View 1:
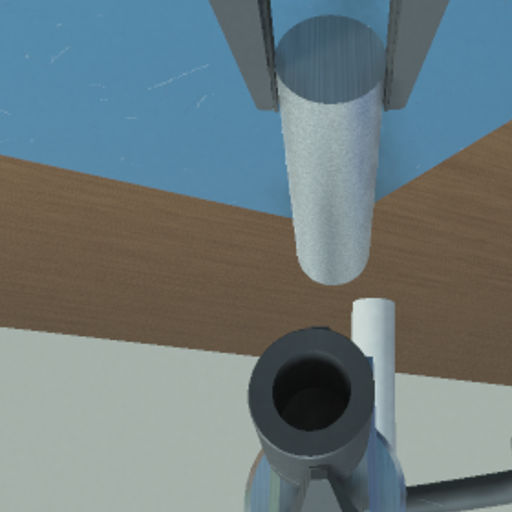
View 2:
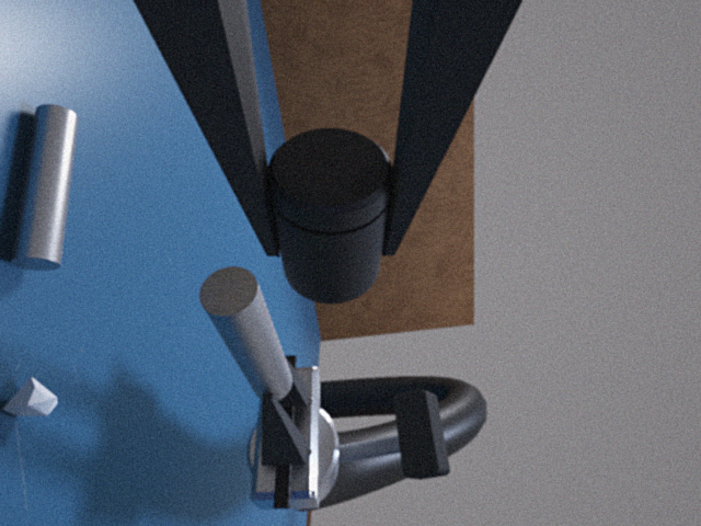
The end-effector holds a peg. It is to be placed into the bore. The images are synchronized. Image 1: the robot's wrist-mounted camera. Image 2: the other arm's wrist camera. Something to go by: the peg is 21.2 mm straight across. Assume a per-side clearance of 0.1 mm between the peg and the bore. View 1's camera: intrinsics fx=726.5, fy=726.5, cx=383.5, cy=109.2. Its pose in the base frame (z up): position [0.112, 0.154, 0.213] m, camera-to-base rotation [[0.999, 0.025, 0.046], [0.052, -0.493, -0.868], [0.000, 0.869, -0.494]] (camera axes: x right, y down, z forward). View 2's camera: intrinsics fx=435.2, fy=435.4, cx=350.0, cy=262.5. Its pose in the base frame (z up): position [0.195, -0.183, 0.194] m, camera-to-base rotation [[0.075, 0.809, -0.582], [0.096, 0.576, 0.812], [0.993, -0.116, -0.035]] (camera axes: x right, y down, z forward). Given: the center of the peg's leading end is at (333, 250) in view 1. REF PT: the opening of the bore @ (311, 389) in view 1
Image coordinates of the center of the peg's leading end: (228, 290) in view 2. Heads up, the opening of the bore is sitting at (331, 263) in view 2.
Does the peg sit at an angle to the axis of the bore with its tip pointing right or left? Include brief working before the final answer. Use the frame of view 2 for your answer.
Tip at (228, 290)
50 mm back along its center line: (256, 348)
If it were straight, that would be at (250, 348)
The difference has a component of 6.2 px right
At about 2.25 px/mm, that's 6.2 / 2.25 = 2.8 mm
Its rear end leans asin(2.8 / 50) = 3° that way, so its tip points left
=> left
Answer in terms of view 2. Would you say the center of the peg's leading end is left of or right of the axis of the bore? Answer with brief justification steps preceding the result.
Tip at (228, 290), bore at (331, 263)
Gap along the axis ≈ 7.7 mm
Pushed straight in, it lands at (224, 278)
Its miss has a component of 108.2 px left
Scale that way ≈ 2.85 px/mm
Offset = 108.2 / 2.85 = 38.0 mm
=> left
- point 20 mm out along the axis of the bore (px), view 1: (309, 366)
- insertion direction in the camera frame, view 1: [-0.05, 0.60, 0.80]
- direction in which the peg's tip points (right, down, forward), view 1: [-0.05, 0.55, 0.83]
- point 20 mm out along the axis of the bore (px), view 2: (331, 292)
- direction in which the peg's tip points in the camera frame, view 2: [-0.03, -0.58, -0.81]
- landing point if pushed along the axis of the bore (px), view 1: (333, 261)
